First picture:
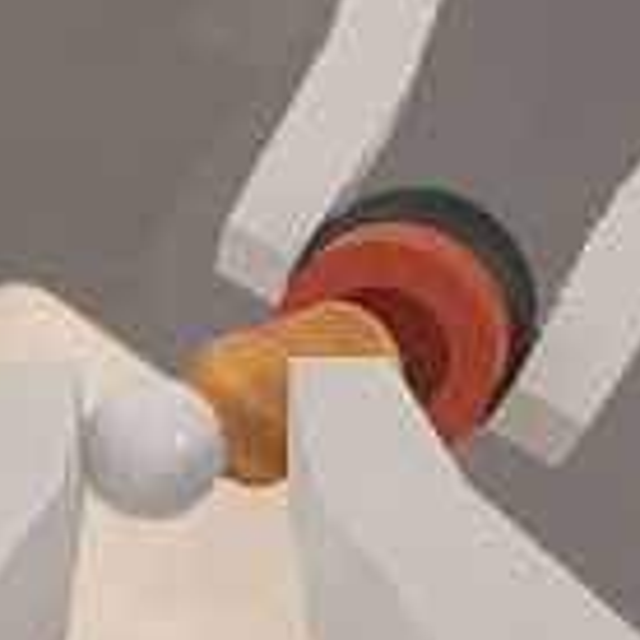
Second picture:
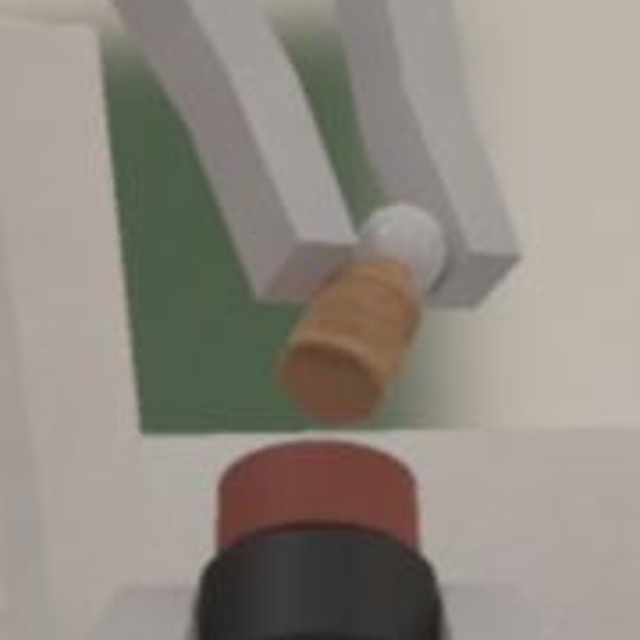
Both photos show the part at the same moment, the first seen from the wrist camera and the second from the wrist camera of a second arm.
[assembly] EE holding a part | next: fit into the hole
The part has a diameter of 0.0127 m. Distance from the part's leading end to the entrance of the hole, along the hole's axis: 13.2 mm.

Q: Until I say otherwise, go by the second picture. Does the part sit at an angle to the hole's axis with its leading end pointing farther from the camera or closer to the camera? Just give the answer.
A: Closer
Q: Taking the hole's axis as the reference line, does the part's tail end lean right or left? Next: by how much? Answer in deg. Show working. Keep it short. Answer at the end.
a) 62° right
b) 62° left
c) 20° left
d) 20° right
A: Leading end at (328, 384)
30 mm back along its center line: (408, 234)
If it were straight, that would be at (325, 185)
The difference has a component of 83.6 px right
At about 7.95 px/mm, that's 83.6 / 7.95 = 10.5 mm
Its tail end leans asin(10.5 / 30) = 20° that way, so its leading end points left
Final answer: d
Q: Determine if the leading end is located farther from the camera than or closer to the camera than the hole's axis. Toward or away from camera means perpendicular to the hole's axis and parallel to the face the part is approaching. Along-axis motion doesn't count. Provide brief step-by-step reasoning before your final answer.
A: The second picture: leading end at (328, 384), hole at (317, 492)
The first picture: leading end at (347, 370), hole at (380, 354)
Let g be the gap along the axis, d the offset away from the second picture's camera, and s the offset to the right in the second picture
s ≈ 1.4 mm
In the second picture it looks 12.2 mm out along the axis: 0.87 g - 0.5 d = 12.2
In the first picture it looks 2.9 mm out along the axis: 0.31 g + 0.95 d + 0.1 s = 2.9
Solving: g = 13.2 mm, d = -1.4 mm
Final answer: Closer
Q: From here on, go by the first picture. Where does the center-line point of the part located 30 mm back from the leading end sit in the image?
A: (120, 462)
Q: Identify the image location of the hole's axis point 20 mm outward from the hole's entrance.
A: (338, 412)
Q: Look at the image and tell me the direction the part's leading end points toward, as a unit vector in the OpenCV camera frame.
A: [0.67, -0.14, 0.73]
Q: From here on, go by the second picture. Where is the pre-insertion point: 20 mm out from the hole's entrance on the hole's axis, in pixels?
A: (316, 343)
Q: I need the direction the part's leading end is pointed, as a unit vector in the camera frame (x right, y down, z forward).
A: [-0.36, 0.67, -0.65]
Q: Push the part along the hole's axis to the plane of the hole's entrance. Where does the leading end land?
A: (329, 485)
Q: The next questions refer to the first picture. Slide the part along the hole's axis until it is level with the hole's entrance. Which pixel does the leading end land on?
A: (374, 335)
